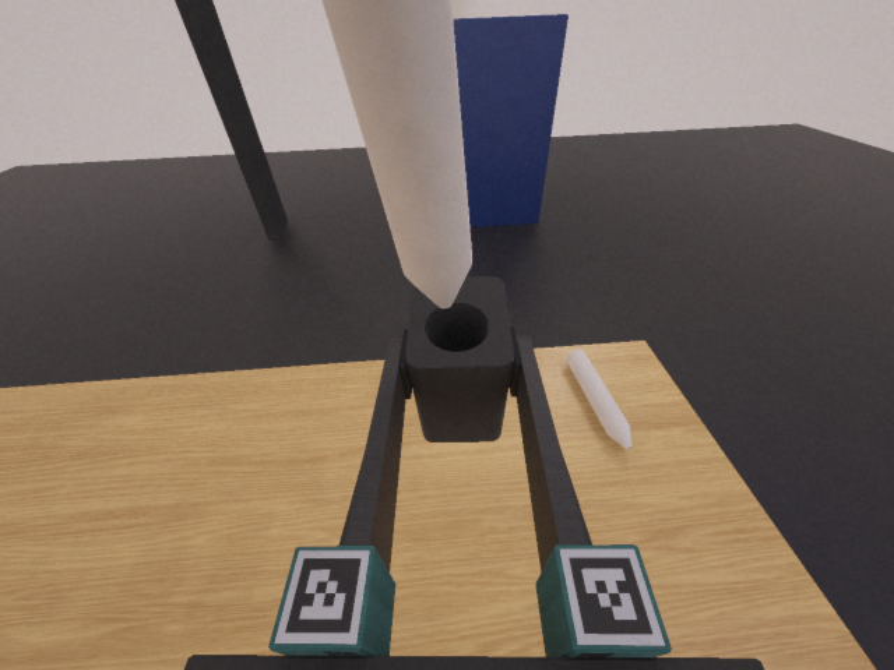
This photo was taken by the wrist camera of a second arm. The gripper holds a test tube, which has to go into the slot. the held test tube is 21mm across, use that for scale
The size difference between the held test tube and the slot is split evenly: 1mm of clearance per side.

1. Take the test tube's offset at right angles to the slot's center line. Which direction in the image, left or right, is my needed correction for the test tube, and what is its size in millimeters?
Right, 3.7 mm
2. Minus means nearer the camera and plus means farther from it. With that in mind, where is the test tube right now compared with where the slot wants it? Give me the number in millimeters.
+2.0 mm
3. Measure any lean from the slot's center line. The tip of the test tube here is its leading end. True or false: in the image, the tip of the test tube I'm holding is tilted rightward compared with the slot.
True
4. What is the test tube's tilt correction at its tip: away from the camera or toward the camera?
The tip needs 3.6° toward the camera.
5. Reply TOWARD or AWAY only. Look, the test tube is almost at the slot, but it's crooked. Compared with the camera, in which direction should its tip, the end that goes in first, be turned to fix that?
TOWARD
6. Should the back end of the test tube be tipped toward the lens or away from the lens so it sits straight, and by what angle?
Away from the lens, 3.6°
